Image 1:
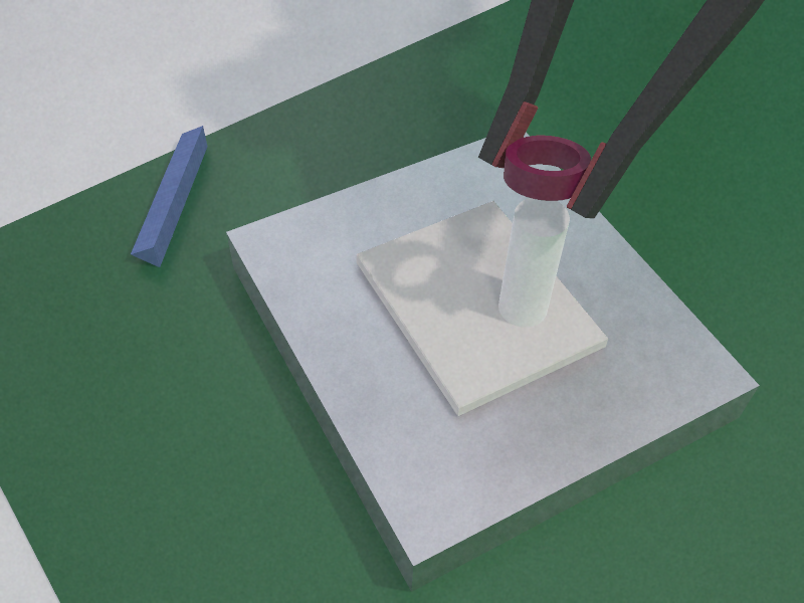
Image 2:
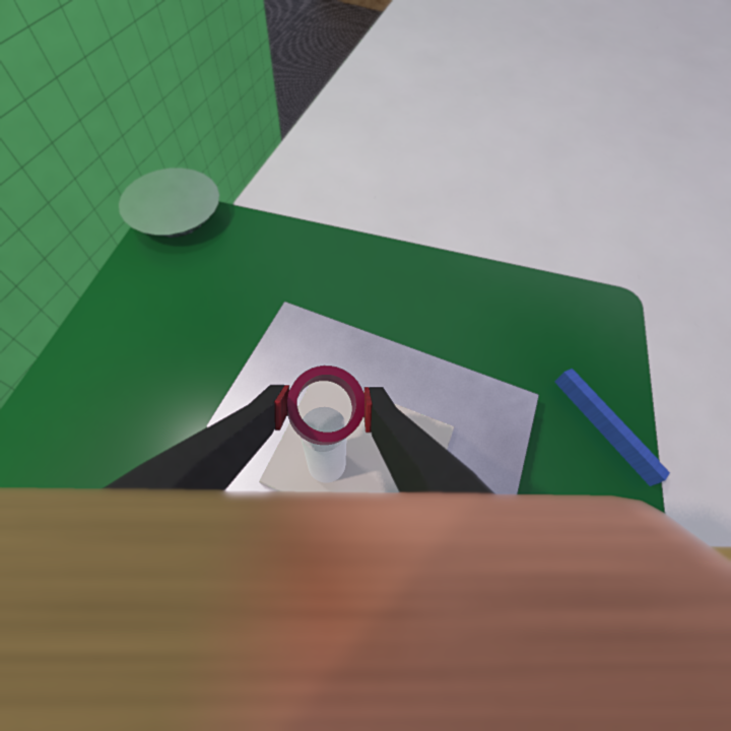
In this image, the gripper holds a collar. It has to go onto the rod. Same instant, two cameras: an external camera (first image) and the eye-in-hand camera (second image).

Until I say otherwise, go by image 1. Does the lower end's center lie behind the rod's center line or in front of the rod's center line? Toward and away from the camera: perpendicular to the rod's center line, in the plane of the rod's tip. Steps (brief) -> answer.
Image 1: lower end at x=544, y=179, rod at x=541, y=216
Image 2: lower end at x=324, y=407, rod at x=323, y=428
Let g be the gap along the axis, d the offset away from image 1's camera, and s the offset to the right in image 1
s ≈ -1.4 mm
In image 1 it looks 11.1 mm out along the axis: 0.7 g + 0.72 d = 11.1
In image 2 it looks 7.0 mm out along the axis: 0.34 g - 0.89 d - 0.29 s = 7.0
Solving: g = 16.9 mm, d = -1.0 mm
Answer: In front
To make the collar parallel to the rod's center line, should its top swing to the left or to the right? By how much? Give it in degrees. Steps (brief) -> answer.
Lower end at x=544, y=179
10 mm back along its center line: x=548, y=150
If it were straight, that would be at x=549, y=155
The difference has a component of 1.7 px to the left
At about 3.37 px/mm, that's 1.7 / 3.37 = 0.5 mm
Its top leans asin(0.5 / 10) = 3° that way, so its lower end points to the right
Answer: 3 deg right
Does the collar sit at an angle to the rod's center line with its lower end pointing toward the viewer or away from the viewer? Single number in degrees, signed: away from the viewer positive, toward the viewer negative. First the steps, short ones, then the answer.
If it were straight, the collar would be seen about 47° from end-on
It's seen about 61° from end-on
Its top leans 61 - 47 = 14° away from the viewer, so its lower end points toward the viewer
Answer: -14
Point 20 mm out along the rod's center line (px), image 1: x=551, y=171
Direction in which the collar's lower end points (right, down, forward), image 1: [-0.02, 0.79, 0.62]
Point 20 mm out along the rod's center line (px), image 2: x=321, y=408
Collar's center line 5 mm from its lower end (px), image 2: x=326, y=404
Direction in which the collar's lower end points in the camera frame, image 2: [-0.20, 0.29, 0.94]
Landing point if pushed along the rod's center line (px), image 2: x=325, y=425
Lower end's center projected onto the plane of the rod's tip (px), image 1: x=537, y=217
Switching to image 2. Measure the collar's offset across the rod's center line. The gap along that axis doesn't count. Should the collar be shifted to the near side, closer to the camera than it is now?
Yes
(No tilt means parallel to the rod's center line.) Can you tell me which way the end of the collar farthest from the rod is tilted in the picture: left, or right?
Right
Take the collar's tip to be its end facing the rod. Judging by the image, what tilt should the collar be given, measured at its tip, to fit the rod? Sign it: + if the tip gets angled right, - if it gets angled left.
7°
